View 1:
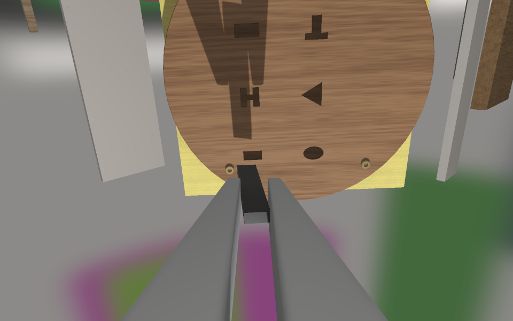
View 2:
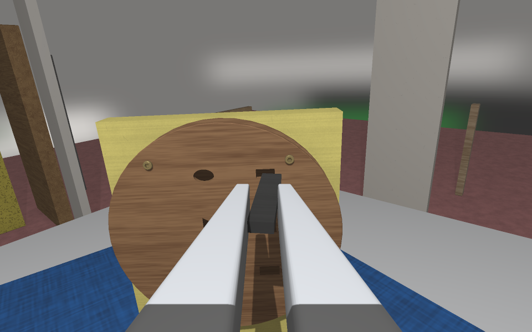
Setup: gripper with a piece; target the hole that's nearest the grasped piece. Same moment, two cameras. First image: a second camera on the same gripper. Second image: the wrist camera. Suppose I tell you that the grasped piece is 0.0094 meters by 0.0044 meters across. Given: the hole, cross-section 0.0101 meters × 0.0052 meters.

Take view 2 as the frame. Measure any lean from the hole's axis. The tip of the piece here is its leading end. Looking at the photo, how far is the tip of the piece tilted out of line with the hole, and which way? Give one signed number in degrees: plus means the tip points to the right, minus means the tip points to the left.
6°
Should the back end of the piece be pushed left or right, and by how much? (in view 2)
Right, 6°
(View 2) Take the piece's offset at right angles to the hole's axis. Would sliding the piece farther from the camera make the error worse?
No
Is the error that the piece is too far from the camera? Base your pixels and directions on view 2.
No
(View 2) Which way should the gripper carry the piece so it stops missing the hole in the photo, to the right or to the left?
It should carry it to the left.
